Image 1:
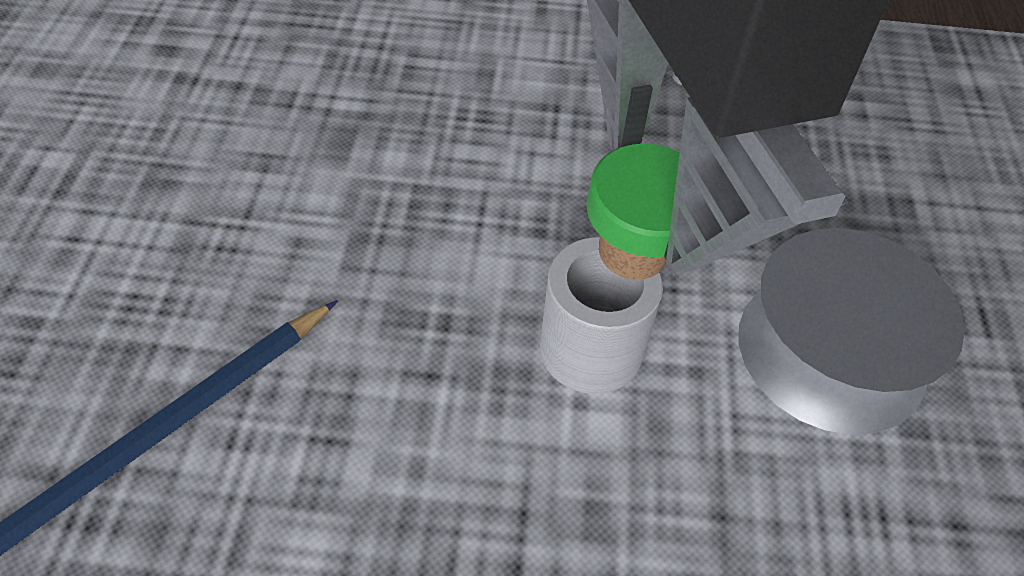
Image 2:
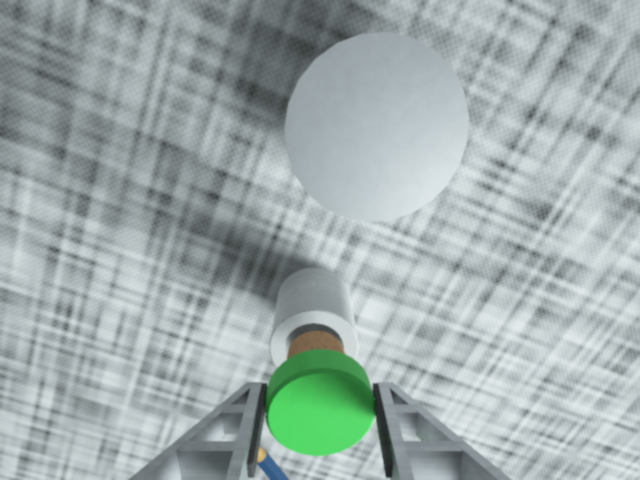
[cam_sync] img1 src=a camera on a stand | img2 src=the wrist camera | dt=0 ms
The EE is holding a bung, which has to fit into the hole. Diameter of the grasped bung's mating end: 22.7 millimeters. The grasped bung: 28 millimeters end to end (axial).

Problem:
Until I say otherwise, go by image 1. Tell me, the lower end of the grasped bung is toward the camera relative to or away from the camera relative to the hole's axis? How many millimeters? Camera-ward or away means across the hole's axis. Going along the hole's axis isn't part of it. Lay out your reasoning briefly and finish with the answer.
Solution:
Image 1: leading end at [633, 251], hole at [605, 280]
Image 2: leading end at [315, 355], hole at [313, 349]
Let g be the gap along the axis, d the offset away from image 1's camera, and s the offset to the right in image 1
s ≈ 5.9 mm
In image 1 it looks 9.7 mm out along the axis: 0.62 g + 0.79 d - 0.01 s = 9.7
In image 2 it looks 2.1 mm out along the axis: 0.59 g - 0.41 d - 0.7 s = 2.1
Solving: g = 12.4 mm, d = 2.6 mm
So: Away, 2.6 mm
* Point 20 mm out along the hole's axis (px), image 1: [614, 236]
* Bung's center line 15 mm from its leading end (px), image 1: [642, 218]
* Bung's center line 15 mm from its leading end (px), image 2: [318, 384]
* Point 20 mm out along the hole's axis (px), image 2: [313, 384]
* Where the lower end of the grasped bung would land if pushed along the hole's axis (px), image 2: [315, 334]
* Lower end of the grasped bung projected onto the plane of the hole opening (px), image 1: [626, 277]
